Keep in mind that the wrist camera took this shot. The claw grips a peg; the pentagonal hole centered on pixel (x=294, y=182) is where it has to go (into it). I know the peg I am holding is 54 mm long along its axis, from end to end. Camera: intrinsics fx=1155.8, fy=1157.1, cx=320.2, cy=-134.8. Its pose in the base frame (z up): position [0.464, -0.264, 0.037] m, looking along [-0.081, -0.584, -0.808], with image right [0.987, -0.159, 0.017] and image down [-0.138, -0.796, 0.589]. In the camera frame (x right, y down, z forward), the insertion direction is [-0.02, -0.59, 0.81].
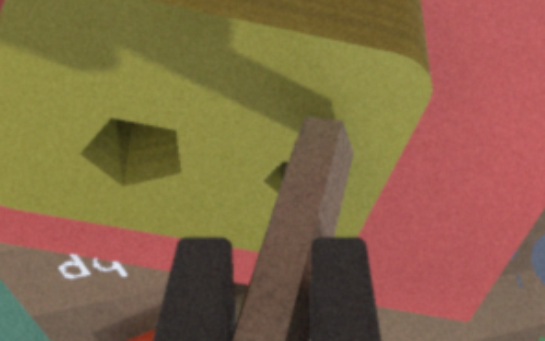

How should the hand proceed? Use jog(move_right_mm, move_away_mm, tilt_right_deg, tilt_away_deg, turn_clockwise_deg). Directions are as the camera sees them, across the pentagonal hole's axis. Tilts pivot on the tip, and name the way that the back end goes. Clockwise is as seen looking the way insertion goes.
jog(-5.1, 16.3, 10, 17, 18)
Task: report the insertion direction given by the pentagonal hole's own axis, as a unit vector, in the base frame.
[0.00, 0.00, -1.00]
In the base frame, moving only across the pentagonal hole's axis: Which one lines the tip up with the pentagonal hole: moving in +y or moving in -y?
-y
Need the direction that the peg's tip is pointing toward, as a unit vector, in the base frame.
[0.13, -0.31, -0.94]
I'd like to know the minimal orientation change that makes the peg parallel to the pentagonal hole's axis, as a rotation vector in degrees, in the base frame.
[18, 7, 0]
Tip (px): (323, 141)
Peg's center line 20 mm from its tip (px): (302, 214)
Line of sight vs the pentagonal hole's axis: 51°
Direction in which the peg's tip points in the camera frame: [0.16, -0.33, 0.93]
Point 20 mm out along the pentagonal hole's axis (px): (293, 282)
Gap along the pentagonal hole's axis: 4.6 mm
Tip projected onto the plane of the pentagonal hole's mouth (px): (323, 120)
